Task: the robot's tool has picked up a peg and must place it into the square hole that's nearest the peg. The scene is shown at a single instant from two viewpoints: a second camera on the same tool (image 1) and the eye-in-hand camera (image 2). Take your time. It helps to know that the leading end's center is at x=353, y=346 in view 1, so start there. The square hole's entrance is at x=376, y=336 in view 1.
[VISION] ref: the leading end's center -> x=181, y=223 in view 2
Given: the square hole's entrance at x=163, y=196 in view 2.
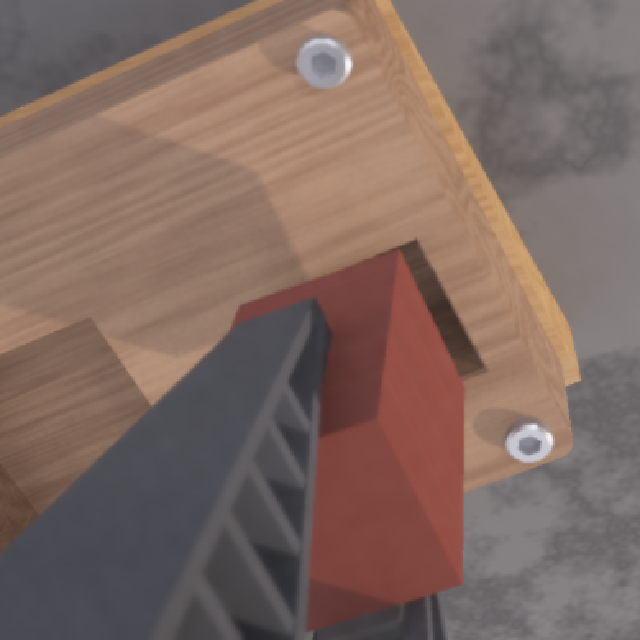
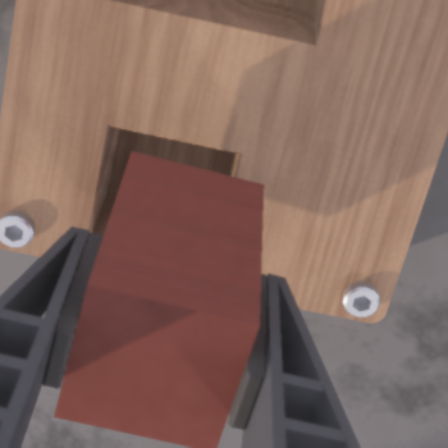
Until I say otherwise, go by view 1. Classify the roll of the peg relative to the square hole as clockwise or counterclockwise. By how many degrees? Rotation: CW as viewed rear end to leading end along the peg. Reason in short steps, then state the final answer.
Across its leading end, its midline runs from x=276, y=373 to x=432, y=319
Matched to the square hole, that would run from x=278, y=376 to x=431, y=316
So it's rolled about 3° clockwise
Answer: 3 deg clockwise
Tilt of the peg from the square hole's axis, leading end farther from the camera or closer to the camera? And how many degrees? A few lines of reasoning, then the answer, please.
Leading end at x=353, y=346
30 mm back along its center line: x=322, y=519
If it were straight, that would be at x=324, y=522
The difference has a component of 2.9 px closer to the camera
At about 7.57 px/mm, that's 2.9 / 7.57 = 0.4 mm
Its rear end leans asin(0.4 / 30) = 1° that way, so its leading end points farther from the camera
Answer: 1 deg farther
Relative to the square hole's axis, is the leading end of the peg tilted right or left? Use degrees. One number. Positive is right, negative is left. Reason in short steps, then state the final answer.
Leading end at x=353, y=346
30 mm back along its center line: x=322, y=519
If it were straight, that would be at x=324, y=522
The difference has a component of 2.3 px left
At about 9.69 px/mm, that's 2.3 / 9.69 = 0.2 mm
Its rear end leans asin(0.2 / 30) = 0° that way
Answer: 0
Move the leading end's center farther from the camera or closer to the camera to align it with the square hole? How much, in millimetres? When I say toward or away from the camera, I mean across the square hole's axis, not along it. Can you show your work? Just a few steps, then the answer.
View 1: leading end at x=353, y=346, square hole at x=376, y=336
View 2: leading end at x=181, y=223, square hole at x=163, y=196
Let g be the gap along the axis, d the offset away from view 1's camera, and s the offset to the right in view 1
s ≈ -2.8 mm
In view 1 it looks 1.7 mm out along the axis: 0.58 g + 0.81 d + 0.01 s = 1.7
In view 2 it looks 3.5 mm out along the axis: 0.56 g - 0.43 d + 0.7 s = 3.5
Solving: g = 7.3 mm, d = -3.1 mm
Answer: 3.1 mm farther
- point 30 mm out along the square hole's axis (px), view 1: x=355, y=496
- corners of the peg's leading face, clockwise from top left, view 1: x=239, y=305, x=399, y=249, x=464, y=387, x=311, y=438
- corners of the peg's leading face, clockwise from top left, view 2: x=131, y=151, x=264, y=184, x=229, y=291, x=102, y=261
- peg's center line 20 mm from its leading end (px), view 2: x=166, y=306
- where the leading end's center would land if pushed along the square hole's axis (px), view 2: x=187, y=198
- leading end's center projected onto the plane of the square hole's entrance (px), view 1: x=359, y=314
